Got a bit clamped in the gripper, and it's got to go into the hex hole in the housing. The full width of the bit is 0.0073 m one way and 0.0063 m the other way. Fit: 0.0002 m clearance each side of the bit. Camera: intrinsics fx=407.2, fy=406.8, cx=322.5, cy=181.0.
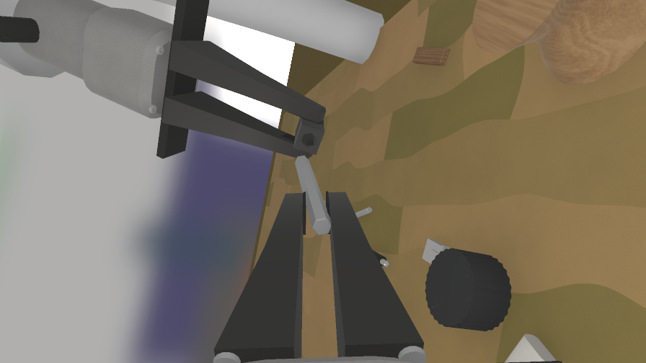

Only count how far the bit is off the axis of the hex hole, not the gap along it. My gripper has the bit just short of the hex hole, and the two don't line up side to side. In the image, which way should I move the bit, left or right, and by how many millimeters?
Right, 3.4 mm
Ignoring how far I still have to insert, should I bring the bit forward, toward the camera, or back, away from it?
I should bring it forward.
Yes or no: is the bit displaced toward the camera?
No
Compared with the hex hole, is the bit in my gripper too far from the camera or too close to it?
It's too far from the camera.
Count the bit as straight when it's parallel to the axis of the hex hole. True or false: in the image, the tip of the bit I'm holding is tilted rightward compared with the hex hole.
False
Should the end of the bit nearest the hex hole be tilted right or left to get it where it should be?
right
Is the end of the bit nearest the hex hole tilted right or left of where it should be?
left
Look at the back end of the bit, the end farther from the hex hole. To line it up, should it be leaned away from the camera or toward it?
Away
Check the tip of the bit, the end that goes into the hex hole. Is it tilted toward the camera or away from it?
Away from it
